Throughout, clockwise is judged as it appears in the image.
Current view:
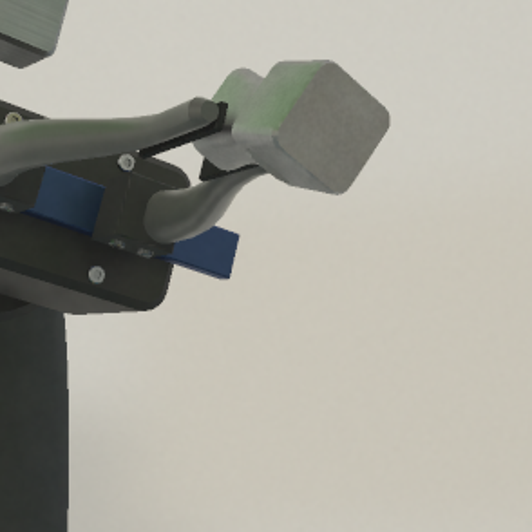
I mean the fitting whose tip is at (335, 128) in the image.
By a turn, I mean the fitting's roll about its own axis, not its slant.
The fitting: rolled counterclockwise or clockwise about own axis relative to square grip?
Clockwise
